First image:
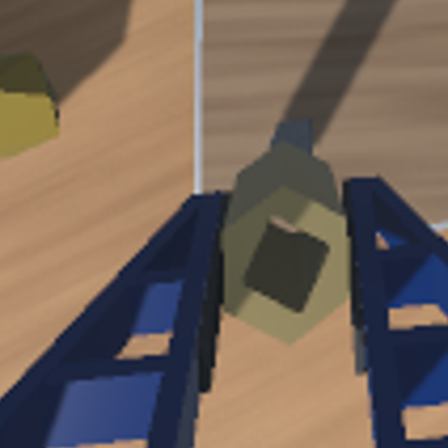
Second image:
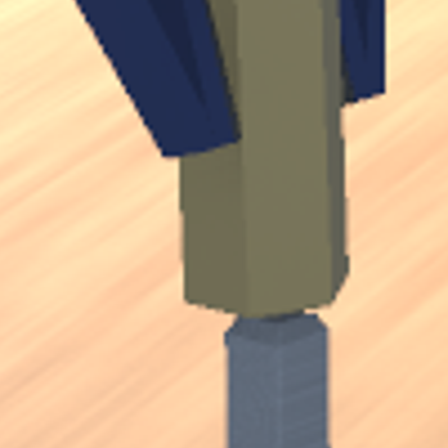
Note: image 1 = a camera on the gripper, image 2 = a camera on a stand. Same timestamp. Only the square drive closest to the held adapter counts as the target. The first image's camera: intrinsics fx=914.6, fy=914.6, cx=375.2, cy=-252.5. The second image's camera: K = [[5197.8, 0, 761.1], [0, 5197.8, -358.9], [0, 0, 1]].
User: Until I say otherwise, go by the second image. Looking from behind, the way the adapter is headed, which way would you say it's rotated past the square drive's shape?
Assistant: Clockwise.
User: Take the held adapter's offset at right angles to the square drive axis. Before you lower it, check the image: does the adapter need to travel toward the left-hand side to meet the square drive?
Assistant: No
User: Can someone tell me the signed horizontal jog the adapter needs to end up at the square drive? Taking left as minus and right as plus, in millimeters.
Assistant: +0.8 mm
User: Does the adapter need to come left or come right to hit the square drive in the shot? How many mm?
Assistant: Right, 0.8 mm
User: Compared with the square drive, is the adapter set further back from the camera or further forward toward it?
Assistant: Further back
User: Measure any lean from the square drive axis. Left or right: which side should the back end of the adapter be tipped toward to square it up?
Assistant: Right
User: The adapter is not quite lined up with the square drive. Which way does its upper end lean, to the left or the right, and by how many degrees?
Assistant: To the left, 1.7°
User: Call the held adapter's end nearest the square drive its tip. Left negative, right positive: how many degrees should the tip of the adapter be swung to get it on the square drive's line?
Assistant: -1.7°
